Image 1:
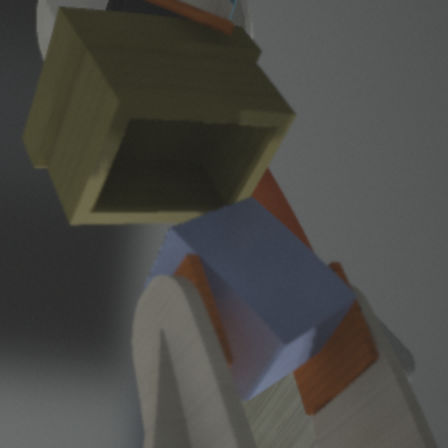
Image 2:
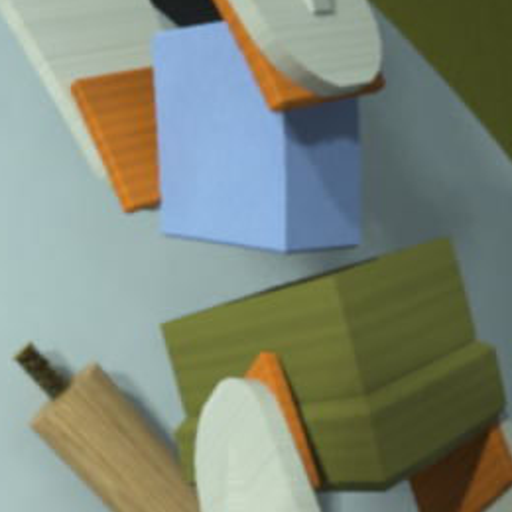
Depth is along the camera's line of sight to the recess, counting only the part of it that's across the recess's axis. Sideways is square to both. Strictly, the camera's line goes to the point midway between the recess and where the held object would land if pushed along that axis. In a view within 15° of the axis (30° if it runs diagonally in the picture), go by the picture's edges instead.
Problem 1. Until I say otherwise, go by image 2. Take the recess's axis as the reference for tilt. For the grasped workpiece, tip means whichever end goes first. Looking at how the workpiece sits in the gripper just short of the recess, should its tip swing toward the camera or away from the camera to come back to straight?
Its tip should swing 8° toward the camera.
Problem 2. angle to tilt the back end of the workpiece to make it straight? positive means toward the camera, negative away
-8°
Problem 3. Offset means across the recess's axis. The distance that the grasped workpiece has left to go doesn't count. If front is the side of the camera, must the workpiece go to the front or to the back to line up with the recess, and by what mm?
To the back, 9.9 mm.
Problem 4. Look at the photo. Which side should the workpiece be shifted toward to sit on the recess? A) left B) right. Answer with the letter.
B
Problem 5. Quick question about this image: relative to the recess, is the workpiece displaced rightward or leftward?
It's displaced leftward.
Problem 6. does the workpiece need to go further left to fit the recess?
no
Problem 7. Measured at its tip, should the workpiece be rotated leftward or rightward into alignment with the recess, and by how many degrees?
Rightward, 19°
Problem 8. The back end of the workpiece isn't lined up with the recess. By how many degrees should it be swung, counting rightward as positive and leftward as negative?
-19°
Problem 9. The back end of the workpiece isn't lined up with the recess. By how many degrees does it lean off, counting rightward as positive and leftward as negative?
+19°
